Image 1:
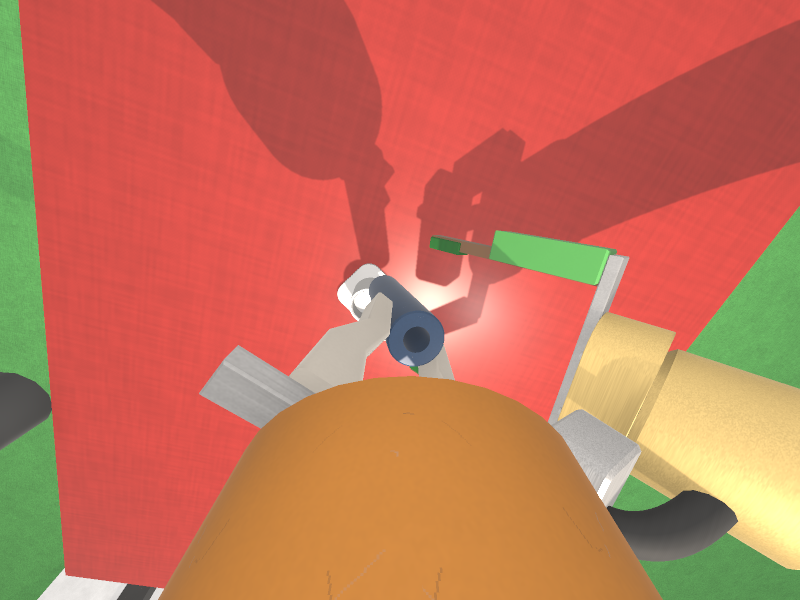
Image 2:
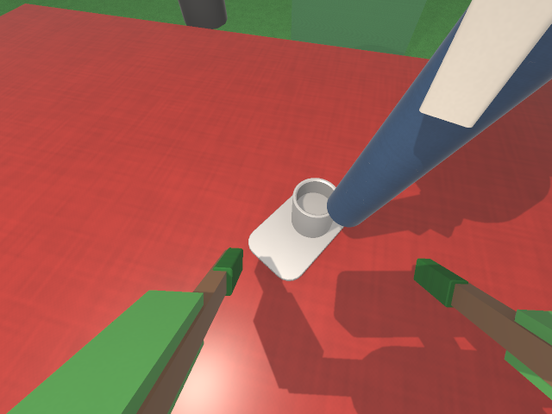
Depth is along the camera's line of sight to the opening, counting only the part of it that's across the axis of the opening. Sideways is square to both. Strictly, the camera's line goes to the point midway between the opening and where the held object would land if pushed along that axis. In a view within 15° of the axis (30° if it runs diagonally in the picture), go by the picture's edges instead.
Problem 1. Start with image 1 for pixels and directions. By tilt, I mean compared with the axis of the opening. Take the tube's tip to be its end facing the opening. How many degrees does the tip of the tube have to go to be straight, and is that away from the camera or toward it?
9°, toward the camera
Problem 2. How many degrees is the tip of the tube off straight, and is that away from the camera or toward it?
9°, away from the camera
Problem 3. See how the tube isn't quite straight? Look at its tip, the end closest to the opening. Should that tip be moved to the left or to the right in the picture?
Right
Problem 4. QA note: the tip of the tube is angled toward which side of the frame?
Left
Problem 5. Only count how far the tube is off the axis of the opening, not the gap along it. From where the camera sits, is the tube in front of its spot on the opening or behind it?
in front
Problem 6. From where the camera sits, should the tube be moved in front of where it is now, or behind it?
behind
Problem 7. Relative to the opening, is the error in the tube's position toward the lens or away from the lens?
Toward the lens
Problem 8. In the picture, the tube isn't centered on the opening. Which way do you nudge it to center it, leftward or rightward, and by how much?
Leftward, 11 mm
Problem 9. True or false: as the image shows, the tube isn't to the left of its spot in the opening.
True
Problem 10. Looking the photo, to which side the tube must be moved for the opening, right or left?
Left
